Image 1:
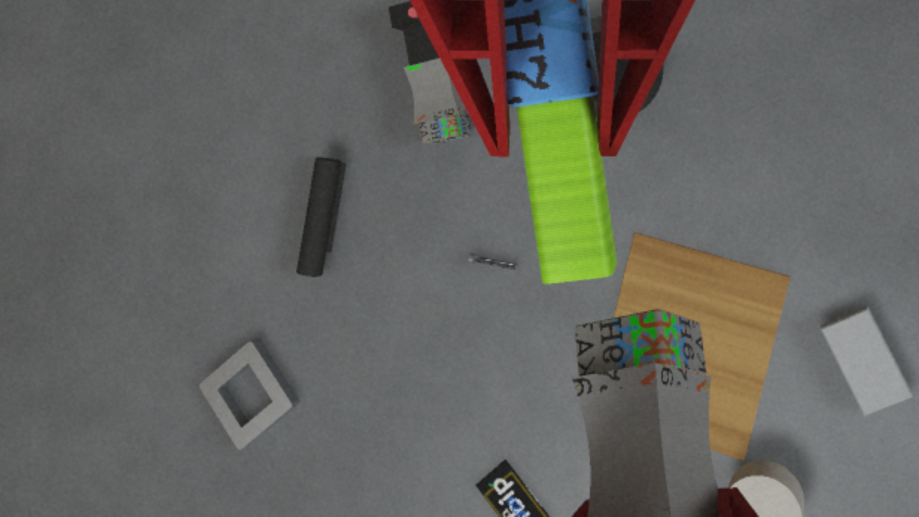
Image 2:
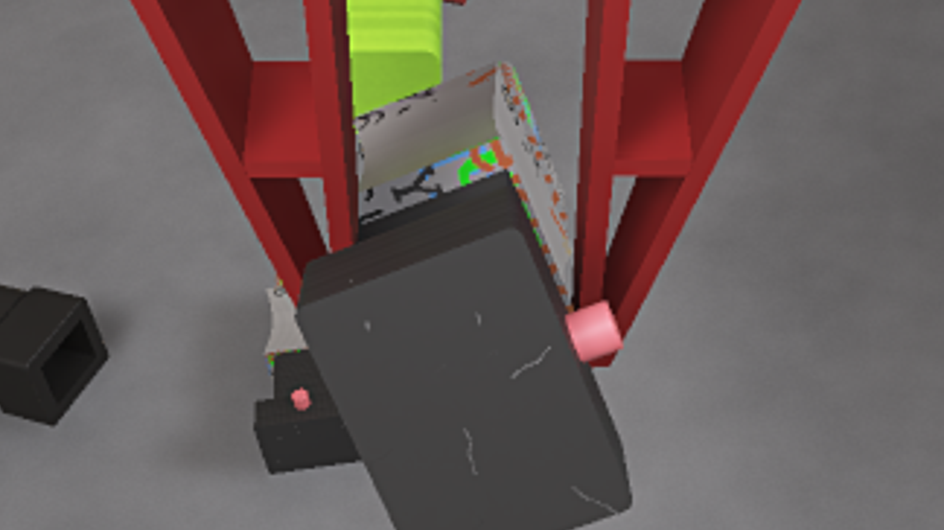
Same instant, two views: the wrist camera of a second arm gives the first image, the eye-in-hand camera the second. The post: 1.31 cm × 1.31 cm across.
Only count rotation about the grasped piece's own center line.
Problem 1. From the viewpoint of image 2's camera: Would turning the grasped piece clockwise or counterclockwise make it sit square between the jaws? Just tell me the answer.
clockwise

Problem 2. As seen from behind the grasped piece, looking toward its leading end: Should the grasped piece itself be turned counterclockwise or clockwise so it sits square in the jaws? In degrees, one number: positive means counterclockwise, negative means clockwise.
-22

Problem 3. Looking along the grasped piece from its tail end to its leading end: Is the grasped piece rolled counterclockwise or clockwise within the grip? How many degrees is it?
counterclockwise, 22°
